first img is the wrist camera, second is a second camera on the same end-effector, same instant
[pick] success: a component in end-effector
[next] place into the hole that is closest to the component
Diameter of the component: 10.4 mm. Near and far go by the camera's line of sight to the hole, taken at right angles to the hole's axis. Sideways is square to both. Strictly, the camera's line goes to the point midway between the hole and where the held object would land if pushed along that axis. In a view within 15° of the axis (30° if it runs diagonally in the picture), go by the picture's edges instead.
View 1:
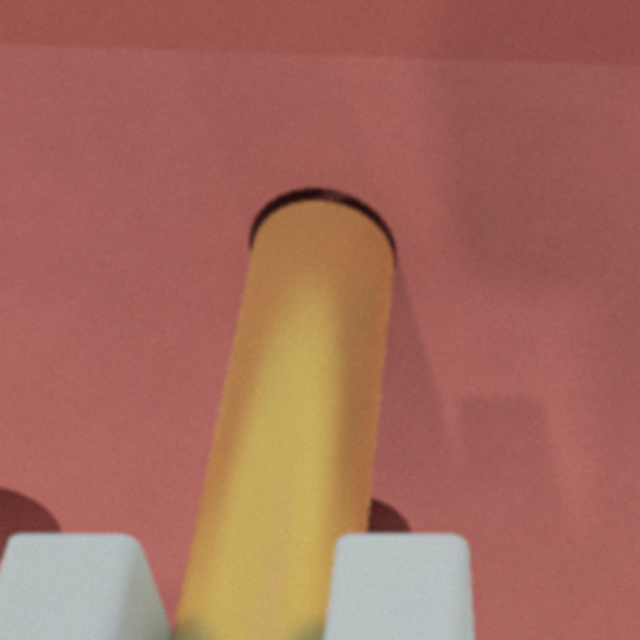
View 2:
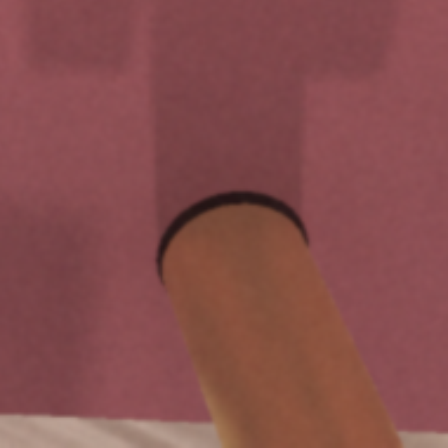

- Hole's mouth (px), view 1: (323, 249)
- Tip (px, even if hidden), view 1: (325, 251)
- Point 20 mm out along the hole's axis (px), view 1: (293, 438)
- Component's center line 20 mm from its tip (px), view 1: (295, 440)
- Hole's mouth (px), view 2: (232, 253)
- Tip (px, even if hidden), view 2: (230, 255)
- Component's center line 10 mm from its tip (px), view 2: (268, 346)
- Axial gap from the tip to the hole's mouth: 0.2 mm
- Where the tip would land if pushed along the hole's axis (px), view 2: (230, 253)
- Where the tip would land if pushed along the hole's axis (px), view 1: (325, 249)
